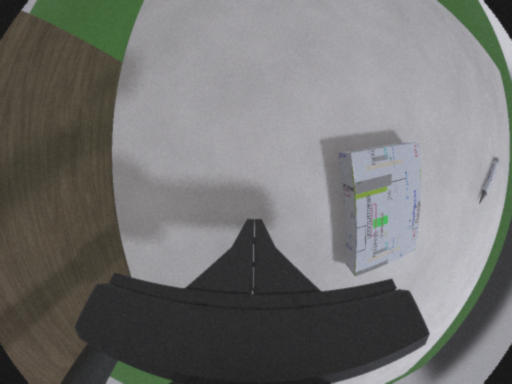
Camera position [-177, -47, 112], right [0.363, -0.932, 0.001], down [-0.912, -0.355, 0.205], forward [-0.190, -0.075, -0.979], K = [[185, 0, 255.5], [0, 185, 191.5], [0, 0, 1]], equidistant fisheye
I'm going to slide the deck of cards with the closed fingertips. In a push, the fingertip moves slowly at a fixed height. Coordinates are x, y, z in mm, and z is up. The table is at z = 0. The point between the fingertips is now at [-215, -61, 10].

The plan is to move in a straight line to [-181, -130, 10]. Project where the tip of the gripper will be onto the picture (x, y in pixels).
[370, 210]

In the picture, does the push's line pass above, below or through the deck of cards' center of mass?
Through it

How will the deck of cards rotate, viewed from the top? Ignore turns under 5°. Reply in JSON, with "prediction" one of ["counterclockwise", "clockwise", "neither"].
{"prediction": "neither"}

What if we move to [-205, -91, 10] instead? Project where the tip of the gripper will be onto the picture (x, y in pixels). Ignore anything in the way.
[307, 225]

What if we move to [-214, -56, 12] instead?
[248, 220]

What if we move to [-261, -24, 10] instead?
[180, 260]

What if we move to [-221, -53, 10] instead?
[239, 227]

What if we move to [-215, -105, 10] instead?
[318, 245]

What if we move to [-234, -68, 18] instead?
[253, 259]
